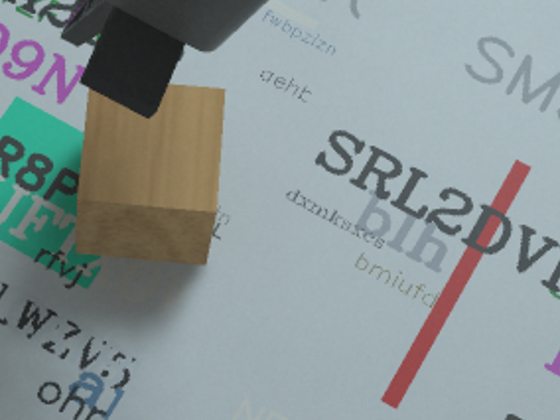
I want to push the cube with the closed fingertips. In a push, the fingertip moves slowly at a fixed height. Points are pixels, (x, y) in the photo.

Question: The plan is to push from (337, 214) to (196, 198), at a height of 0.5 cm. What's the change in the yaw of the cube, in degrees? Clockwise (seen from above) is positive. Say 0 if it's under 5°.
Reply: 0
